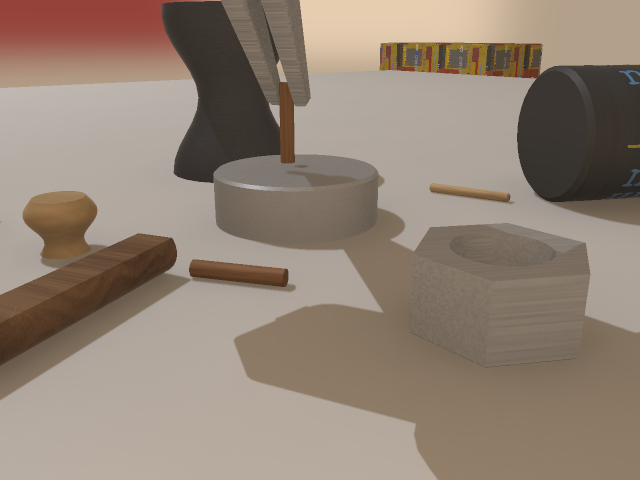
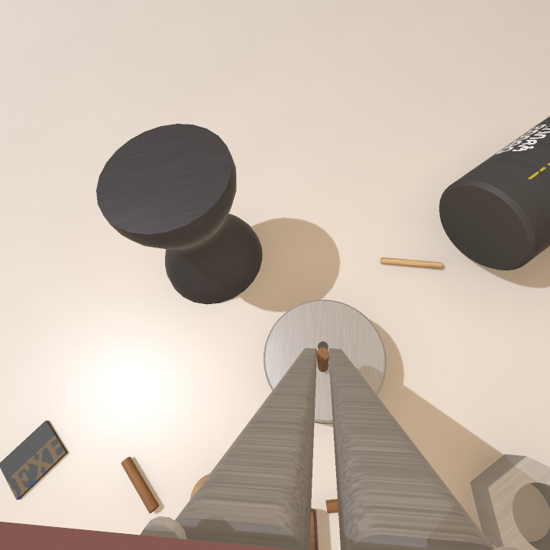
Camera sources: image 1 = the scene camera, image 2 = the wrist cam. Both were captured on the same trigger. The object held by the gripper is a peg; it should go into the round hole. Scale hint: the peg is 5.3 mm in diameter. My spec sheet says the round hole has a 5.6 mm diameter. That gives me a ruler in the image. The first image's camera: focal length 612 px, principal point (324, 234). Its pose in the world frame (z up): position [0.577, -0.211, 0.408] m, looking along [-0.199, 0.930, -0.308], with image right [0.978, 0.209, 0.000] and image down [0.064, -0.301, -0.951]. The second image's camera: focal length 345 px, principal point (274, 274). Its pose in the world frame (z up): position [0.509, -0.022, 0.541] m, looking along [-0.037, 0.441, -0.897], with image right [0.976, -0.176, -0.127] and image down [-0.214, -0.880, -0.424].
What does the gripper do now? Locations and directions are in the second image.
Shift the peg 1 mm right and 11 mm up in the image. Then slide it straight in.
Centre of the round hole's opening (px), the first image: (301, 166)
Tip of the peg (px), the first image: (287, 162)
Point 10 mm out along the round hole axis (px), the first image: (301, 141)
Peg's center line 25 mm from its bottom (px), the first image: (286, 94)
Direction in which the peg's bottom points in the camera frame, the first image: [0.00, 0.95, 0.31]
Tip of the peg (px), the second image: (322, 366)
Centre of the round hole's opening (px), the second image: (323, 346)
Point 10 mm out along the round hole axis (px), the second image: (323, 342)
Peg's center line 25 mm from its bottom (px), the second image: (322, 356)
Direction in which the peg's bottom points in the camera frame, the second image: [0.13, 0.42, 0.90]
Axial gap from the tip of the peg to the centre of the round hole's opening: 4 mm
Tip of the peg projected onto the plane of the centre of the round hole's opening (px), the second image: (322, 368)
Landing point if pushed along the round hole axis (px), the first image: (287, 171)
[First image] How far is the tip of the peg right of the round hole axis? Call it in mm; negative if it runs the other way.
-5
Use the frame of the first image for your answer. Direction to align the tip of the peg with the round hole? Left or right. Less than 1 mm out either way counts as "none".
Right
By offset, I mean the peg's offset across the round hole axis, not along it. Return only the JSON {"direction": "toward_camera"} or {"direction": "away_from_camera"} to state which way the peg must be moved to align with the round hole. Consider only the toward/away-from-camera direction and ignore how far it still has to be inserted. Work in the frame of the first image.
{"direction": "away_from_camera"}
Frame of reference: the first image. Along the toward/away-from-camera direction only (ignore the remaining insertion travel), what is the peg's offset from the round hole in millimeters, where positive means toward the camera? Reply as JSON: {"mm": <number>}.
{"mm": 10}
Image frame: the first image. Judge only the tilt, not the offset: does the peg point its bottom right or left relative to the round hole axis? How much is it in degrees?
0°
